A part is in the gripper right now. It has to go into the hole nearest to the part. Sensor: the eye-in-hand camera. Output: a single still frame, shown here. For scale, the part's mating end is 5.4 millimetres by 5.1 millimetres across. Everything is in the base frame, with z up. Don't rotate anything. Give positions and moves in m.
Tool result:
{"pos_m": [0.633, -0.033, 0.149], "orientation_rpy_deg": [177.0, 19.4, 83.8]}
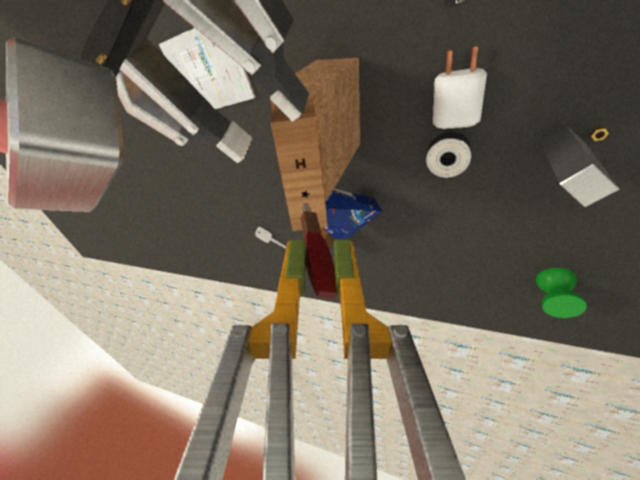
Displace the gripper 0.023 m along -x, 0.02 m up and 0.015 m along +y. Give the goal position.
[0.610, -0.018, 0.169]
